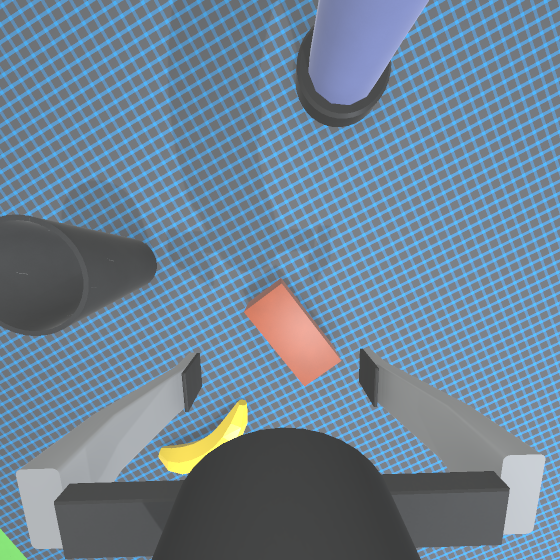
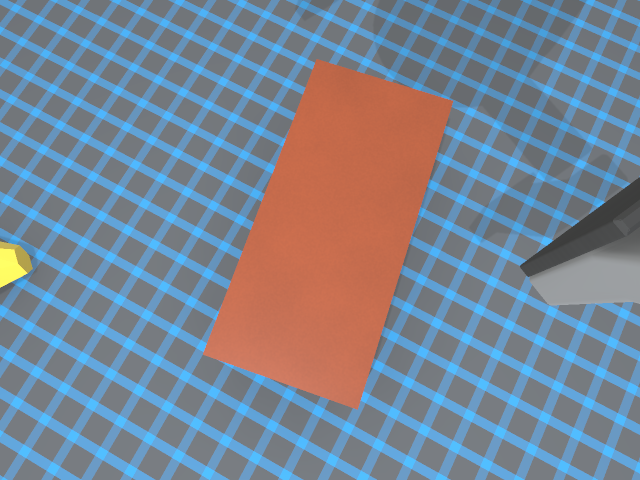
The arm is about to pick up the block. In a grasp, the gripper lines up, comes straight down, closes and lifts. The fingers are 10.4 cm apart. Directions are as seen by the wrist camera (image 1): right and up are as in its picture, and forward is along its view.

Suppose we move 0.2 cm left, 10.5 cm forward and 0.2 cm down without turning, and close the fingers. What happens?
A finger hits the block on the way in.
